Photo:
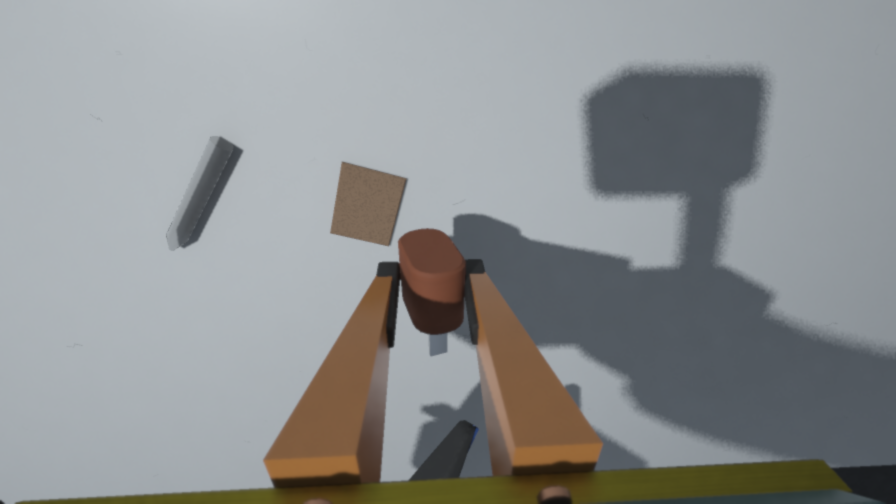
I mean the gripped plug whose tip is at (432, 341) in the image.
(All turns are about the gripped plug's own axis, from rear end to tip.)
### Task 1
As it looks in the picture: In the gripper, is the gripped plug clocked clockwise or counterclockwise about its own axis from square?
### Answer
counterclockwise

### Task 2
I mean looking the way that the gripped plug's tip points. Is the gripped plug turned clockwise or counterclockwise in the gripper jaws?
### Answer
counterclockwise
